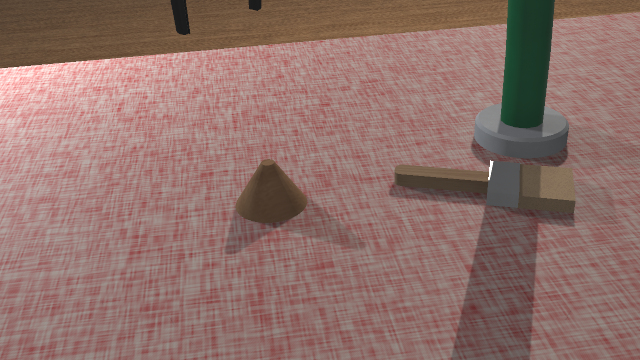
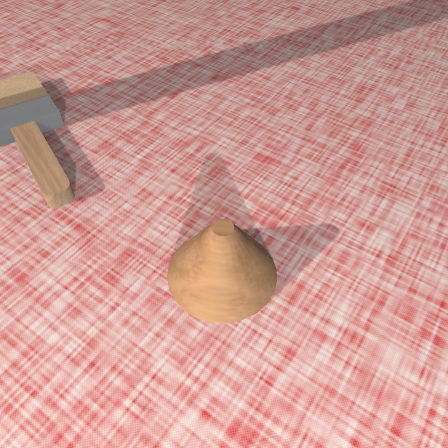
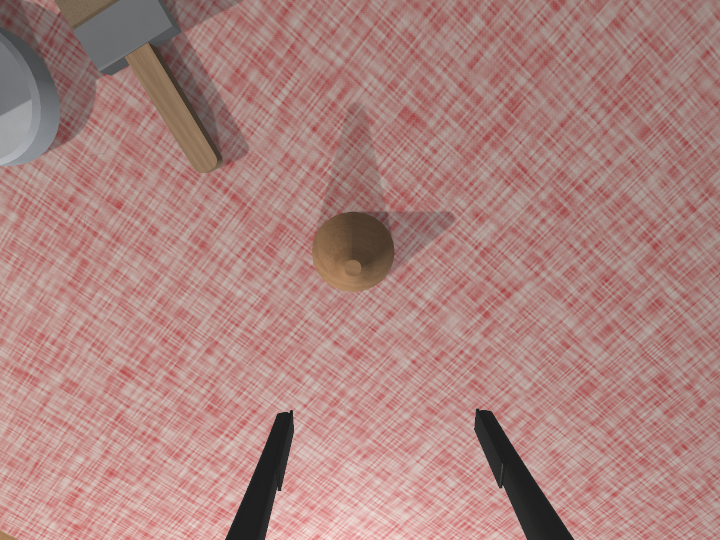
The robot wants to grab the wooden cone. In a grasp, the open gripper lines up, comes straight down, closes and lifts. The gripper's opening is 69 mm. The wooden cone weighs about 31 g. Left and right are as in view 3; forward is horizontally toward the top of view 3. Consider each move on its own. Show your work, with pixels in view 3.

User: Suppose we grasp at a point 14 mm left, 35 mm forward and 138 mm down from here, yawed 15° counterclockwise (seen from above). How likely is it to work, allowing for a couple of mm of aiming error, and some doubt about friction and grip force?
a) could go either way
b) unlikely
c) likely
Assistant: Open fingertips: (304, 259) and (400, 234)
Their height above the table: 25 mm
Way in: clear.
The fingers overlap it by 15 mm from their tips.
They meet a corner or a slope.
That's too steep for friction to hold.
Answer: b

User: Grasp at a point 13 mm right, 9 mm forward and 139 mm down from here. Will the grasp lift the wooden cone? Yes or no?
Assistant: Open fingertips: (340, 282) and (436, 281)
Their height above the table: 23 mm
Way in: a finger hits the wooden cone at (340, 277).
Answer: No

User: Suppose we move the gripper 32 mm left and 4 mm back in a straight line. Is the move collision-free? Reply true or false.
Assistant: Path of the gripper's tip: (384, 419) to (299, 429)
Height above the table: 162 mm to 162 mm
Nothing is in the way.
Answer: true
